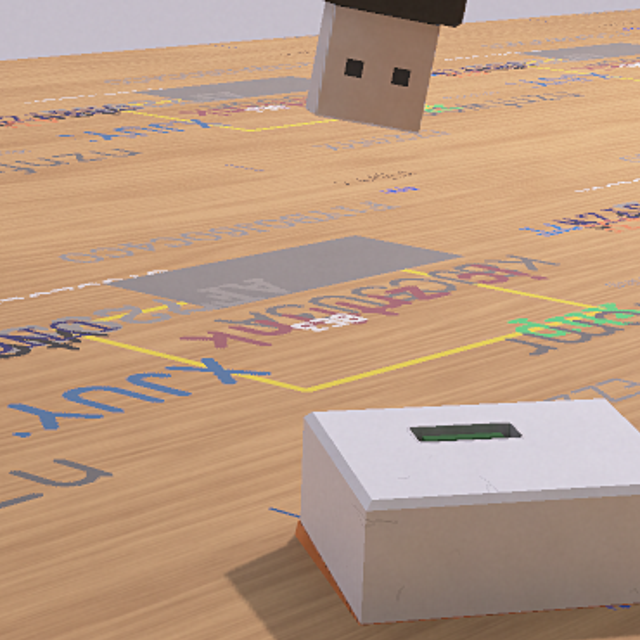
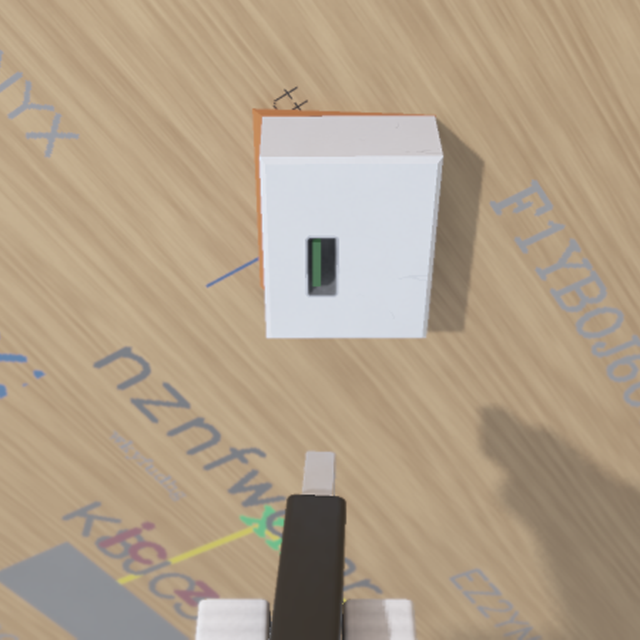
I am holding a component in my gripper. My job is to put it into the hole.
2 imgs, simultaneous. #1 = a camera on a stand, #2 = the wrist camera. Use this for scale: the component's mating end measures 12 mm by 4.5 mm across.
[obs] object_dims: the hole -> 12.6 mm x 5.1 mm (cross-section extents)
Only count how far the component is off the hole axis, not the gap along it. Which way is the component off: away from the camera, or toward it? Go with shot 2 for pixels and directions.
away

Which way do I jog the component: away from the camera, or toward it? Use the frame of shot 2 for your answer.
toward

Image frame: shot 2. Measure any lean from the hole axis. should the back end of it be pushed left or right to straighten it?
right

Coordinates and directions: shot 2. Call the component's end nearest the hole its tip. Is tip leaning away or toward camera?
away

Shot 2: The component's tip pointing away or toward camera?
away

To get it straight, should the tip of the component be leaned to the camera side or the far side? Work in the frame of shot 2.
Lean it 10° to the camera side.

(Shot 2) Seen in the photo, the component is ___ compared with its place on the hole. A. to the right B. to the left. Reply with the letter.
B

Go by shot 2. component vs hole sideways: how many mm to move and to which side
0.8 mm, right
